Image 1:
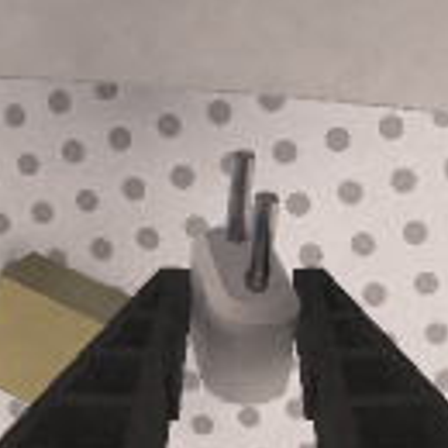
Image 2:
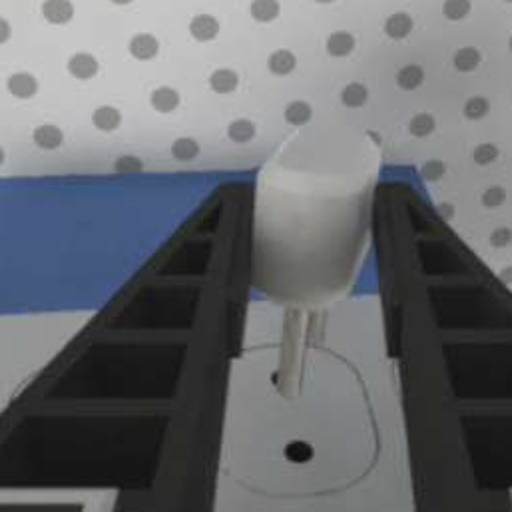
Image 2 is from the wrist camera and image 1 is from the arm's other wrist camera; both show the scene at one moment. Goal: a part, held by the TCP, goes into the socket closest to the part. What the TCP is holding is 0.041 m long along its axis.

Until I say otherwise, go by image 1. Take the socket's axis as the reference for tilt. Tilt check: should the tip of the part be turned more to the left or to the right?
left
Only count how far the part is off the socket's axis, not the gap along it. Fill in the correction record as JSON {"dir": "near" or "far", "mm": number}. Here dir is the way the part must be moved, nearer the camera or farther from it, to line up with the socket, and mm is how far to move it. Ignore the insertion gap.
{"dir": "far", "mm": 4.2}
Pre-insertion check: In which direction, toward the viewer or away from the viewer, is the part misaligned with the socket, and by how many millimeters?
Toward the viewer, 4.2 mm
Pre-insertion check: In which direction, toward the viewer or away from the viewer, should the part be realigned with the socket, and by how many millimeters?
Away from the viewer, 4.2 mm
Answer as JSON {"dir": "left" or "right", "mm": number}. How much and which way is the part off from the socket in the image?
{"dir": "left", "mm": 0.7}
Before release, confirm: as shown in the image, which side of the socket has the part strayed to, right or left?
Left
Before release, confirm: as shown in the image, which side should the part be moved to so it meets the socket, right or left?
Right
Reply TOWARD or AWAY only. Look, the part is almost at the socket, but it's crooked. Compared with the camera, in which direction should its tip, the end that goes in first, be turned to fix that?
AWAY
